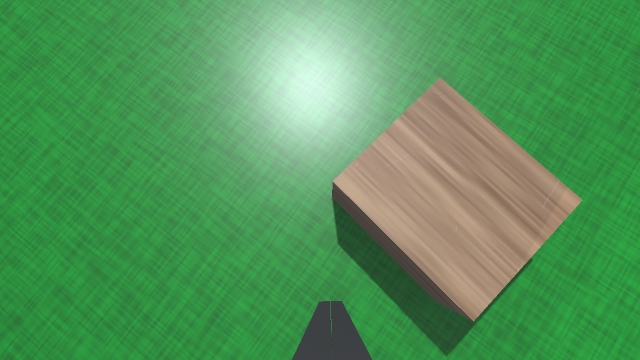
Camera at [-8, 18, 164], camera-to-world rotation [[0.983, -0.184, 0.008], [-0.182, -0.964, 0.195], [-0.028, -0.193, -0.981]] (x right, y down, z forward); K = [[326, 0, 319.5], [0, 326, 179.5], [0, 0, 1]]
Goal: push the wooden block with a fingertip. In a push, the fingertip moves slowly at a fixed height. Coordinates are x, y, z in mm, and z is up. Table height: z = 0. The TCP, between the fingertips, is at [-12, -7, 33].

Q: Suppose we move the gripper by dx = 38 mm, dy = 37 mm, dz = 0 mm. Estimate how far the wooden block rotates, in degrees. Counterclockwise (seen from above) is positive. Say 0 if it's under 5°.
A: -15

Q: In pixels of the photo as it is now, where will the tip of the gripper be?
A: [406, 197]

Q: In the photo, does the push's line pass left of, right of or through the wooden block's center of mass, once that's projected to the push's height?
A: Left of it
